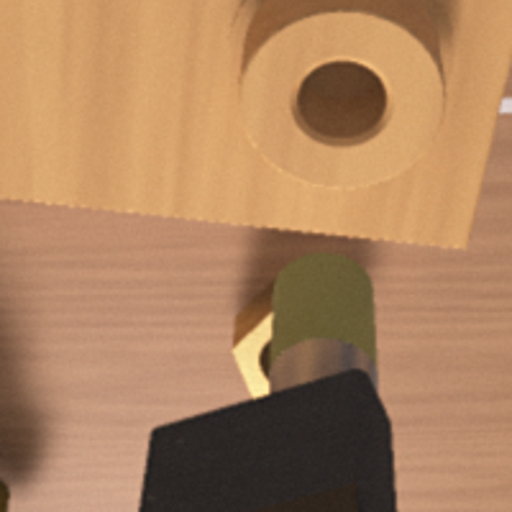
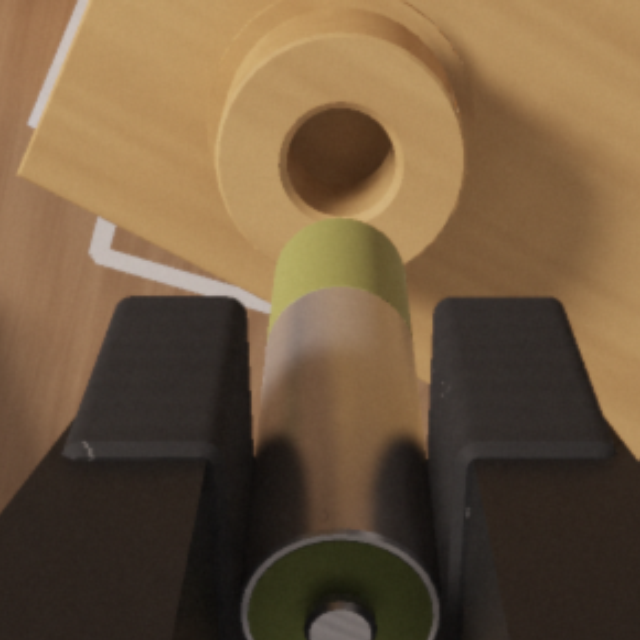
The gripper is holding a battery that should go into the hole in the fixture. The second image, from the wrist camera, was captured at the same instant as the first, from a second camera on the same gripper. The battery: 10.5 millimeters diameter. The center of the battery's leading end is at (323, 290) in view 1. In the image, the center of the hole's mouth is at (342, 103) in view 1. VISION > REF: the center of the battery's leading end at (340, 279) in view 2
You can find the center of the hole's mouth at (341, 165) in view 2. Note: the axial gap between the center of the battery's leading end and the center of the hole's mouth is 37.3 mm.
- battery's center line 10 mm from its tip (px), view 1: (323, 354)
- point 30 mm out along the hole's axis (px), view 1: (346, 240)
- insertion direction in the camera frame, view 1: [0.01, -0.52, 0.86]
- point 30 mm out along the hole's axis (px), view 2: (341, 275)
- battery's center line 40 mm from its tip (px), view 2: (340, 572)
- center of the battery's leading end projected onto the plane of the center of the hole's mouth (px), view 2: (340, 140)
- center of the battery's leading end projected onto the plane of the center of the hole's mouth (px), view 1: (322, 110)

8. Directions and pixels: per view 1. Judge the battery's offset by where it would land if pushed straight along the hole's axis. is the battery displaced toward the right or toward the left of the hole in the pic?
toward the left

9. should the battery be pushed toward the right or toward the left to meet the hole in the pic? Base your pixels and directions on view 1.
toward the right

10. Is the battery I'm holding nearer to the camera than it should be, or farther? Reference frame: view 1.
It's farther than it should be.

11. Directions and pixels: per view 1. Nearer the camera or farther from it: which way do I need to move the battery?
Nearer the camera.
